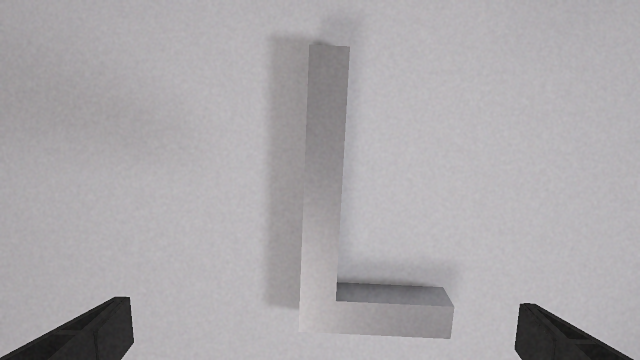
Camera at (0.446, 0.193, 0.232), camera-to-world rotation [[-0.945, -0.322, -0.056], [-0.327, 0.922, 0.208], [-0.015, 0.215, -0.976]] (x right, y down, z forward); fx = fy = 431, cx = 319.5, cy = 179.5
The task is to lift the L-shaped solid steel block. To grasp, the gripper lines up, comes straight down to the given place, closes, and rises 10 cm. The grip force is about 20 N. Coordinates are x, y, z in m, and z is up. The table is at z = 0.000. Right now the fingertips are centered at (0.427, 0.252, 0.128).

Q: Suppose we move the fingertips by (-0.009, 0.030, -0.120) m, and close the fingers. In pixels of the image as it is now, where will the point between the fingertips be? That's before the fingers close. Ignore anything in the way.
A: (323, 257)

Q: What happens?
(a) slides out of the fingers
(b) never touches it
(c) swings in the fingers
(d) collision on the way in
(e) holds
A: e
